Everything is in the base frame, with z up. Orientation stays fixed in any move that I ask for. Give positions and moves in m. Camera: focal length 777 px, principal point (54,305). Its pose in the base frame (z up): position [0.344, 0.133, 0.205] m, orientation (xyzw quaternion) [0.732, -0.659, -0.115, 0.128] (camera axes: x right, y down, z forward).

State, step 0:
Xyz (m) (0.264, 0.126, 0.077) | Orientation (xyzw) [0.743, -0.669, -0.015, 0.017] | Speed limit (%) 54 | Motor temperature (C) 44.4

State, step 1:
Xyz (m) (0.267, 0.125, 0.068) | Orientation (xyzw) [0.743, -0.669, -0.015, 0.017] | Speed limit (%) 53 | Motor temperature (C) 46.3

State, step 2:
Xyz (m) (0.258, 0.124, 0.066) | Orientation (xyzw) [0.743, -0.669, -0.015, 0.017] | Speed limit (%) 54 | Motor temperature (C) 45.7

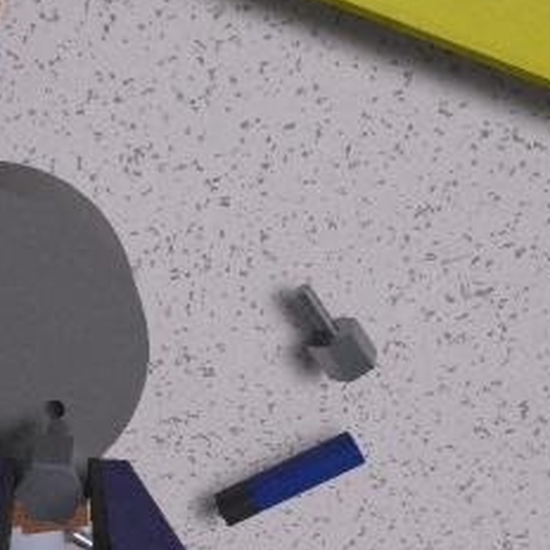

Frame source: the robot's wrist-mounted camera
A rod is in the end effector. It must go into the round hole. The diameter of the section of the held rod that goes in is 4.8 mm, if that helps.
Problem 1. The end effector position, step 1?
(0.267, 0.125, 0.068)
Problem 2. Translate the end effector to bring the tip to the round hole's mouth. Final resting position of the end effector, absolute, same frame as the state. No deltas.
(0.257, 0.125, 0.056)
